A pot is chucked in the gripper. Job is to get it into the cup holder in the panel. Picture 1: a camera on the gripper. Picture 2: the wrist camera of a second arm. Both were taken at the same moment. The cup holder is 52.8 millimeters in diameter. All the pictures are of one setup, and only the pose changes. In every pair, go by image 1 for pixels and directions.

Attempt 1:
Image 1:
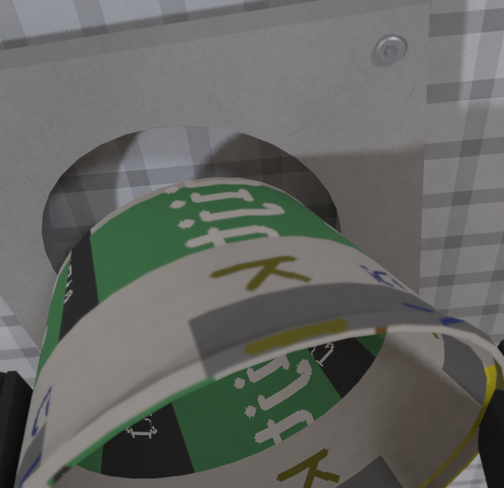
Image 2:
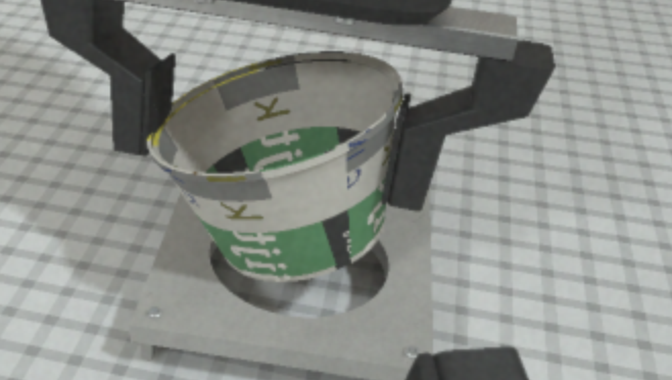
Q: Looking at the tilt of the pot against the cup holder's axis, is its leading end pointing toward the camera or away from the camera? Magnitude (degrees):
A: 2 deg away
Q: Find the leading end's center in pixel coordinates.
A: [196, 288]
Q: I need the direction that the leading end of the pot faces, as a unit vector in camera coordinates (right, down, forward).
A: [-0.37, -0.66, 0.66]
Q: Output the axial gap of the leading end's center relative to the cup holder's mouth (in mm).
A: 7.3

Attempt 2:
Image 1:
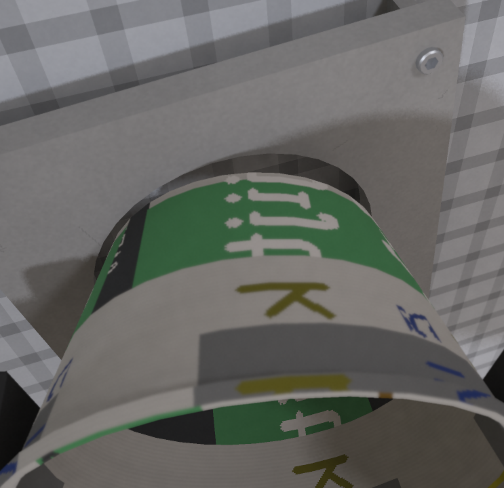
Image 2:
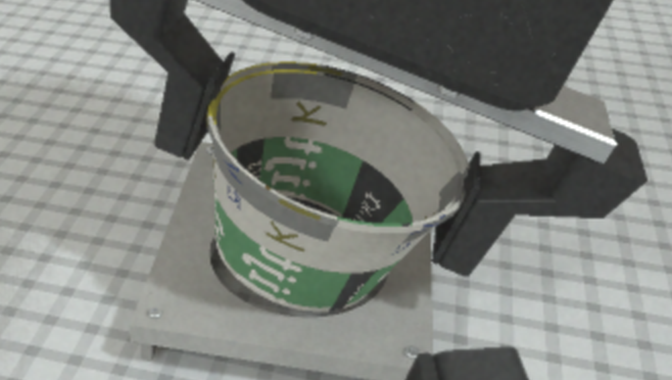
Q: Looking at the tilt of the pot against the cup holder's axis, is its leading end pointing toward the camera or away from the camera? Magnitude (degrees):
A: 2 deg away
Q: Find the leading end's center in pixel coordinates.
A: [248, 272]
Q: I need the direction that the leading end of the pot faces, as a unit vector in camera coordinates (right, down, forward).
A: [-0.11, -0.76, 0.64]
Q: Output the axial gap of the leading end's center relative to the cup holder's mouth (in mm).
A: 6.0

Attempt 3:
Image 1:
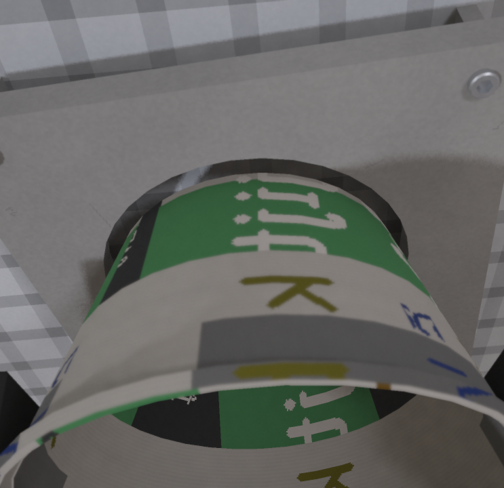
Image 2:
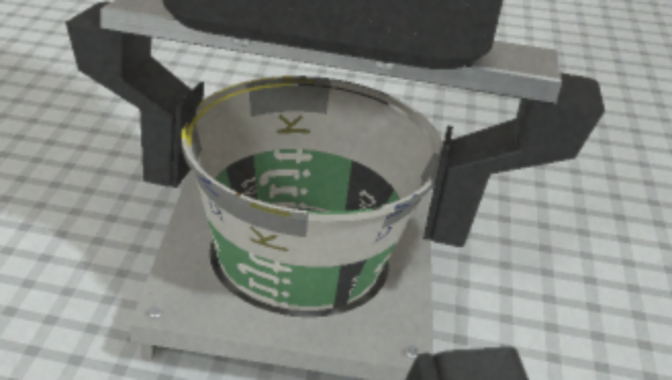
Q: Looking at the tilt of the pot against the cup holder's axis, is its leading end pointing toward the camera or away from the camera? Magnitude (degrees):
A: 0 deg
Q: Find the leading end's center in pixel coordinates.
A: [258, 274]
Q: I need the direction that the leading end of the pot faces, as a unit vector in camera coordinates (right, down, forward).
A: [-0.07, -0.74, 0.67]
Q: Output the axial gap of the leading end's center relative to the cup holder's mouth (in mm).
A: 0.1
